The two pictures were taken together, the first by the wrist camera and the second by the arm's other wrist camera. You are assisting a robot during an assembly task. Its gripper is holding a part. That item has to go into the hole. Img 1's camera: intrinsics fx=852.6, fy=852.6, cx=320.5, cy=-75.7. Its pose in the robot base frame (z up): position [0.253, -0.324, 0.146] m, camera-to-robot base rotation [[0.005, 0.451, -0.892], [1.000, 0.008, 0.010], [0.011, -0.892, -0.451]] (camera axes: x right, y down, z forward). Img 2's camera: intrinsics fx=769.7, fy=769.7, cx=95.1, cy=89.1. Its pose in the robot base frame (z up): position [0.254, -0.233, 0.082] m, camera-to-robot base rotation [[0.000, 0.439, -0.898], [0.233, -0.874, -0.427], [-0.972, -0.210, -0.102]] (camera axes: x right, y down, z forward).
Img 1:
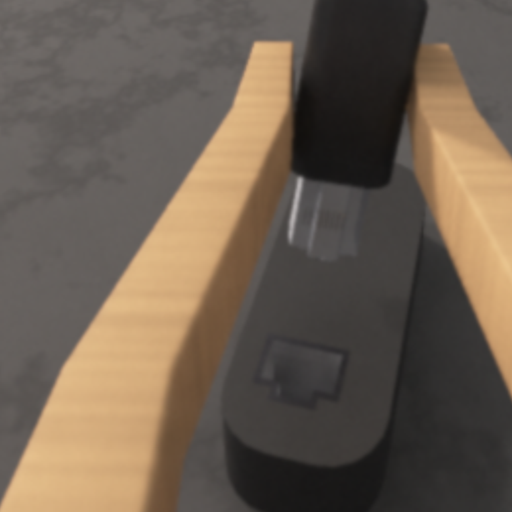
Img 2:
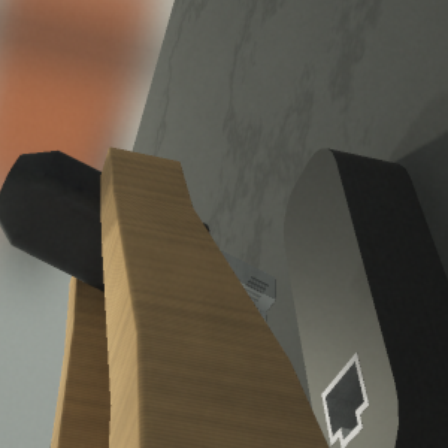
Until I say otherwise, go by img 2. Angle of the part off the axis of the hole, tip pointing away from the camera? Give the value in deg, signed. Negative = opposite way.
-3
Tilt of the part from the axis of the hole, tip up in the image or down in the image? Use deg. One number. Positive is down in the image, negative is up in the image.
16
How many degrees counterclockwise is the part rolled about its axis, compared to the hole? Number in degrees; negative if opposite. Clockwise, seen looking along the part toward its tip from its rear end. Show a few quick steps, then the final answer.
Across its tip, its midline runs from x=246, y=332 to x=276, y=289
Matched to the hole, that would run from x=246, y=327 to x=276, y=294
So it's rolled about 13° counterclockwise
Answer: 13
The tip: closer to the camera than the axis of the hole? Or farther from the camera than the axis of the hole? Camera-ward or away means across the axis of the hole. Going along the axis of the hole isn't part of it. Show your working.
Img 2: tip at x=261, y=311, hole at x=344, y=399
Img 1: tip at x=322, y=241, hole at x=301, y=366
Let g be the gap along the axis, d the offset away from img 2's camera, and s the offset downward in img 2
s ≈ -12.2 mm
In img 2 it looks 15.3 mm out along the axis: 0.9 g + 0.44 d + 0.02 s = 15.3
In img 1 it looks 3.5 mm across the axis (right is positive): -0.65 d - 0.76 s = 3.5
Solving: g = 12.9 mm, d = 8.9 mm
Answer: farther
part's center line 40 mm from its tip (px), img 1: x=365, y=28
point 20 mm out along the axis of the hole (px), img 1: x=302, y=281
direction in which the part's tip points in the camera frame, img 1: [-0.17, 0.96, 0.23]
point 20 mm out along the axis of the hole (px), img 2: x=232, y=379
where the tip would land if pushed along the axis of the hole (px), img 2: x=327, y=323
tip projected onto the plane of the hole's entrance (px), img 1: x=321, y=293
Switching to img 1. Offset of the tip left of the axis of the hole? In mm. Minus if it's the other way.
-3.3
